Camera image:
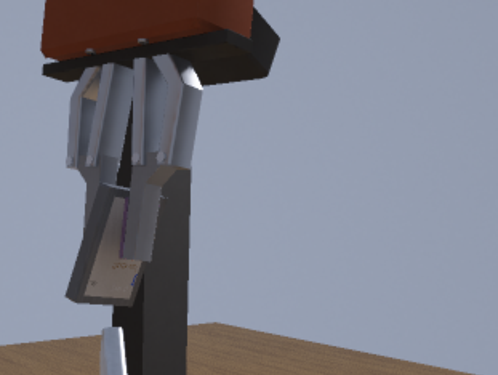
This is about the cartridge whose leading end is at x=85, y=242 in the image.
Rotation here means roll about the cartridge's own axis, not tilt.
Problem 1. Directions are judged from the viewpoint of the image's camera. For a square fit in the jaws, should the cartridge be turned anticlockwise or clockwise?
Anticlockwise
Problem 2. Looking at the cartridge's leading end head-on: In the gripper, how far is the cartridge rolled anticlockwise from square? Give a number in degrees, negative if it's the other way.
-16
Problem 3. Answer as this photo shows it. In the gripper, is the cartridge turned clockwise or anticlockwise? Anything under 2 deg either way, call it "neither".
Clockwise
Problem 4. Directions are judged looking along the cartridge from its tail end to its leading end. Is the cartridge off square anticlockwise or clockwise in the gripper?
Anticlockwise
